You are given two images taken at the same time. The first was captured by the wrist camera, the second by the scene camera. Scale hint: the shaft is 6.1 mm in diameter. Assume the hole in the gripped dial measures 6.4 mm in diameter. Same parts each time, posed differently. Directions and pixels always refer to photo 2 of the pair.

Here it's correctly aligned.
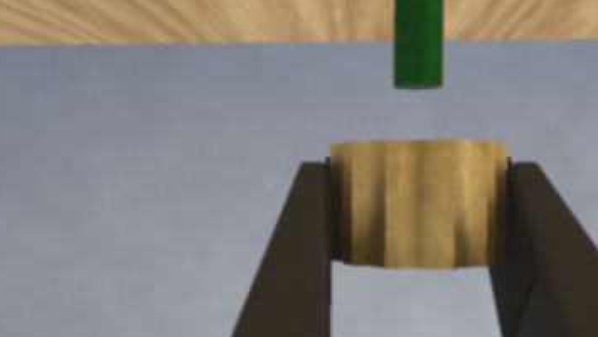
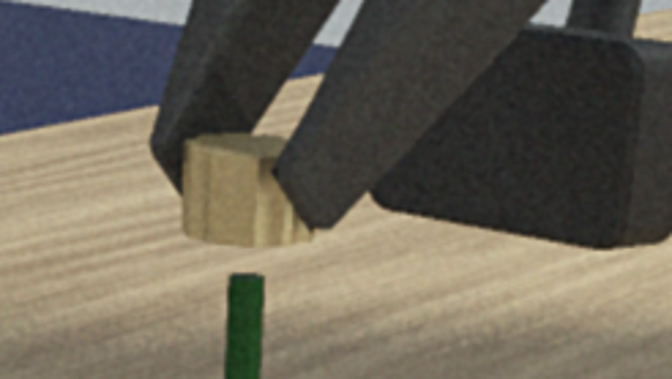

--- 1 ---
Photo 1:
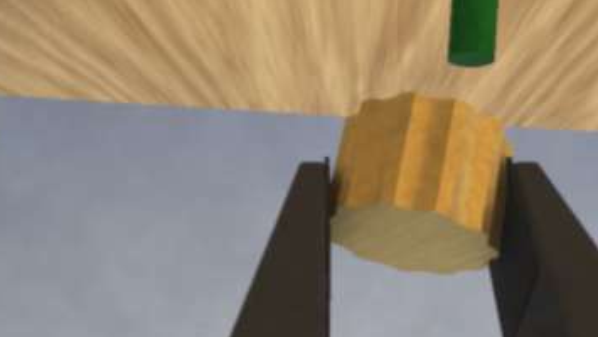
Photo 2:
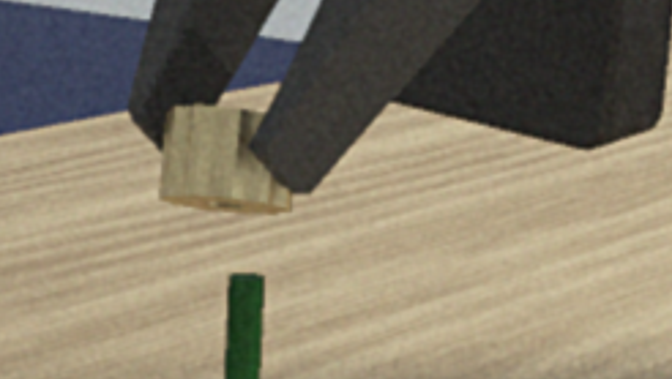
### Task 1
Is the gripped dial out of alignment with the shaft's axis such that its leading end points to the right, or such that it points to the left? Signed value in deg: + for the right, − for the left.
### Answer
-3

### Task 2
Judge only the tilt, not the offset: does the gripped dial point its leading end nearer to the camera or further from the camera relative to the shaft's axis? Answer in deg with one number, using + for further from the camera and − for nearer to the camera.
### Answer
-18

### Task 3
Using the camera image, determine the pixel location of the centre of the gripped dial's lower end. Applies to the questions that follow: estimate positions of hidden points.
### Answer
(225, 205)

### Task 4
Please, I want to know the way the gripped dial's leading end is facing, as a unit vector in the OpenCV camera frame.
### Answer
[-0.09, 0.99, -0.15]

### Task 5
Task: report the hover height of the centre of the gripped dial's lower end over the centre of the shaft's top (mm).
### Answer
11 mm
